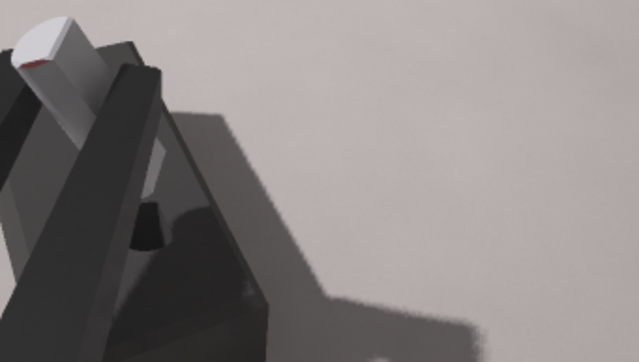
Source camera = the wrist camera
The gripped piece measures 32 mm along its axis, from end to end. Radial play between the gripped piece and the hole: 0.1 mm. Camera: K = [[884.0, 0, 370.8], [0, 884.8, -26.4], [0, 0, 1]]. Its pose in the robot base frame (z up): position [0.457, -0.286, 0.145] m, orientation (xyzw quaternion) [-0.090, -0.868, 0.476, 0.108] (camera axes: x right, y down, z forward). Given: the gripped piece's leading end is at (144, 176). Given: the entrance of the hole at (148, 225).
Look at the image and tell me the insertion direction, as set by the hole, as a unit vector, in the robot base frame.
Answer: [0.00, 0.00, -1.00]
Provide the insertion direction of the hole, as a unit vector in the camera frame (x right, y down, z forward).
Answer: [-0.10, 0.85, 0.52]
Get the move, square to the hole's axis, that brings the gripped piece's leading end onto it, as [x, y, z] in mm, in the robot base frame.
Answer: [-0.2, 0.7, 0.0]
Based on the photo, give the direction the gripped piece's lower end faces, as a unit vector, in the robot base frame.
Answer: [-0.42, 0.03, -0.91]
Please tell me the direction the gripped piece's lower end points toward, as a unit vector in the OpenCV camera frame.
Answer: [0.32, 0.76, 0.56]
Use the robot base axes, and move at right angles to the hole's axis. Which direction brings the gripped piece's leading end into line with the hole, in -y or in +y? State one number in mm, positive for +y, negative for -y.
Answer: 1
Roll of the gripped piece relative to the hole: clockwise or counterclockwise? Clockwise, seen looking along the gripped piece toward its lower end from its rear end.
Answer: clockwise
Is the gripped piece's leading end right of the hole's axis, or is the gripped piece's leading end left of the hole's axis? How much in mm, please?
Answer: 0 mm
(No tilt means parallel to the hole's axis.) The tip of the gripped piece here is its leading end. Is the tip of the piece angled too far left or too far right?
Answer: Too far right
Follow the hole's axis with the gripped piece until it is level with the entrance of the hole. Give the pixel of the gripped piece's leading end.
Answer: (146, 223)
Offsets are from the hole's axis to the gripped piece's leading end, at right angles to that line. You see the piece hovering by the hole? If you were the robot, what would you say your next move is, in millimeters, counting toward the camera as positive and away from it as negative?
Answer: +1 mm
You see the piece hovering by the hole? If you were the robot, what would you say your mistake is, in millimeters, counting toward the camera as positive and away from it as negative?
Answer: -1 mm
